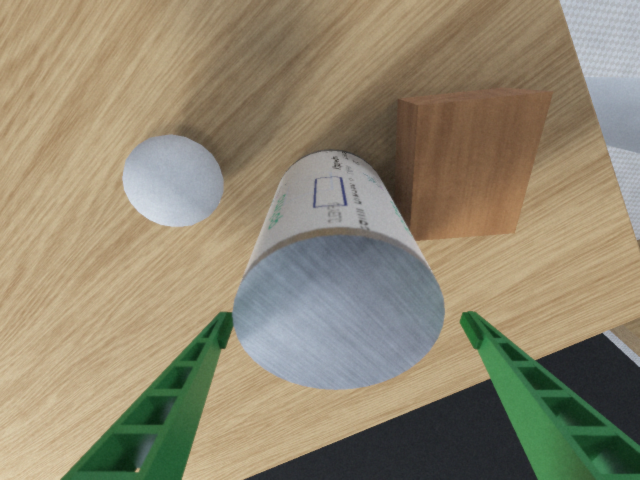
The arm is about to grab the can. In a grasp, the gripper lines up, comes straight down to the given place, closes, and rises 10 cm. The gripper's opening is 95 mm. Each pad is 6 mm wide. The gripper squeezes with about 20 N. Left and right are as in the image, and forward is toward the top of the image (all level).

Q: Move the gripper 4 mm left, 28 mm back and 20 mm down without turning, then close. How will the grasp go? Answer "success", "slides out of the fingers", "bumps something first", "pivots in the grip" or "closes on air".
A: slides out of the fingers
